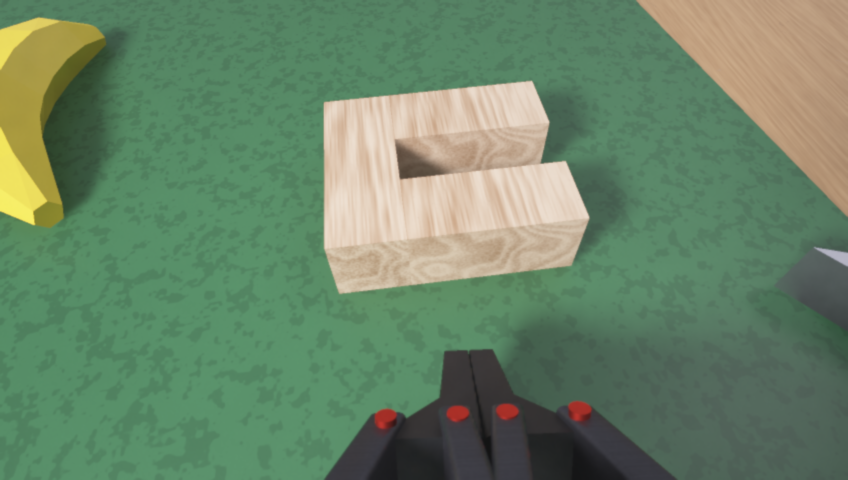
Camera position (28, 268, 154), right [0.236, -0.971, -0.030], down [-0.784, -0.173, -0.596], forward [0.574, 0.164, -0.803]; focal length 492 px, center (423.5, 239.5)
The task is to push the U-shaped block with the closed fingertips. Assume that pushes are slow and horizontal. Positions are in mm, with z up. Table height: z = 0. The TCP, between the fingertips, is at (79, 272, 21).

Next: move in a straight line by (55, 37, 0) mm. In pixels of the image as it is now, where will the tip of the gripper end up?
(394, 211)

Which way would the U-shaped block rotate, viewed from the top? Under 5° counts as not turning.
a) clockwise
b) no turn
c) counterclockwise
a

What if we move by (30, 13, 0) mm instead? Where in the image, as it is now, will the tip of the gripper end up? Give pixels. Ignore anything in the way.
(444, 283)
